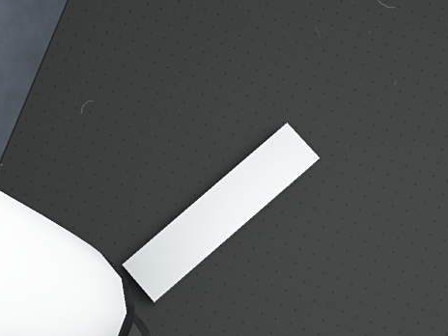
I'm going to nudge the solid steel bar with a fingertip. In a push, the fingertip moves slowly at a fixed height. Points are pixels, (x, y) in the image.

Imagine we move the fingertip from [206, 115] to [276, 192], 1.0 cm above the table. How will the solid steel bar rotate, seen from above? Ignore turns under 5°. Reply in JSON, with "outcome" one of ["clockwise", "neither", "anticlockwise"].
{"outcome": "clockwise"}
